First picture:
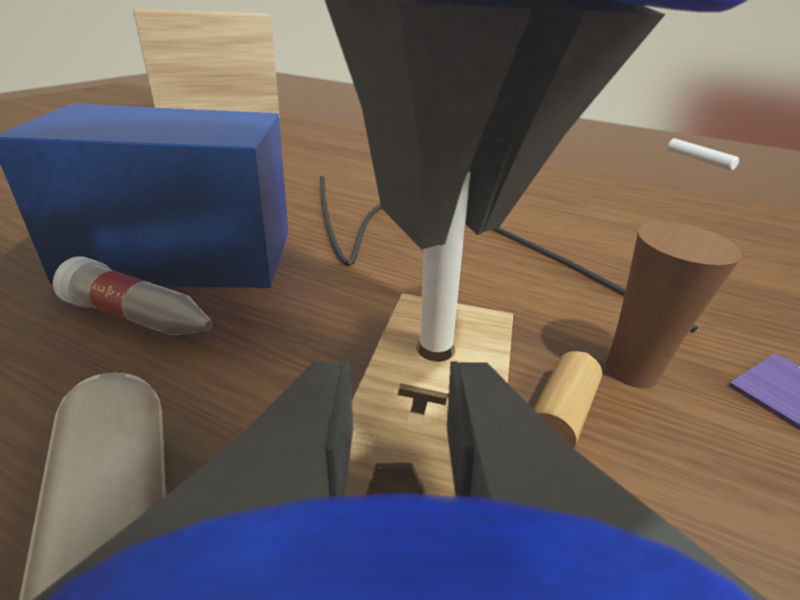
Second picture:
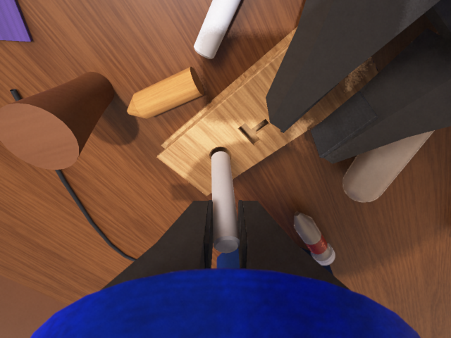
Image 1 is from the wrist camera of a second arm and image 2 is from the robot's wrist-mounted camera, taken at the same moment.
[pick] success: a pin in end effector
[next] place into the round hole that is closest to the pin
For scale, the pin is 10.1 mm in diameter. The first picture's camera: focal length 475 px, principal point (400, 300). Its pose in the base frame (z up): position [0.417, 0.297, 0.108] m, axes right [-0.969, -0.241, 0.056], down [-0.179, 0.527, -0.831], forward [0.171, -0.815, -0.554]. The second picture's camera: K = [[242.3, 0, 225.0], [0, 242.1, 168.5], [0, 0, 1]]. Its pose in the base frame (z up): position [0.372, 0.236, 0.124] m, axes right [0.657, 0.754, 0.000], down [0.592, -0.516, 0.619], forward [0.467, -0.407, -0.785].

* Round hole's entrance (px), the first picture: (435, 348)
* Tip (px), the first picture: (436, 343)
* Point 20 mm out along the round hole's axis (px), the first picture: (442, 294)
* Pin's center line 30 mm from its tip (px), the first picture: (442, 258)
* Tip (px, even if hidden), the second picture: (220, 158)
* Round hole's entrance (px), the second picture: (220, 155)
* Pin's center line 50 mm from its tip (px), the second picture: (225, 233)
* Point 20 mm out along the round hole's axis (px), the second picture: (219, 179)
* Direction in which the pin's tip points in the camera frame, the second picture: [-0.06, -0.61, 0.79]
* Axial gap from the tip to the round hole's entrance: 2.2 mm
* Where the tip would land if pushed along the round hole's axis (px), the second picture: (220, 155)
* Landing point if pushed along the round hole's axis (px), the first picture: (435, 348)

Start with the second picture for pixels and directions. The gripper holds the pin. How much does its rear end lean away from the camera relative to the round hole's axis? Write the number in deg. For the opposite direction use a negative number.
0

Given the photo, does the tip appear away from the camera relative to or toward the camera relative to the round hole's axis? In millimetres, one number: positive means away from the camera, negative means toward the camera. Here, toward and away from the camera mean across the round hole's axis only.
0.0
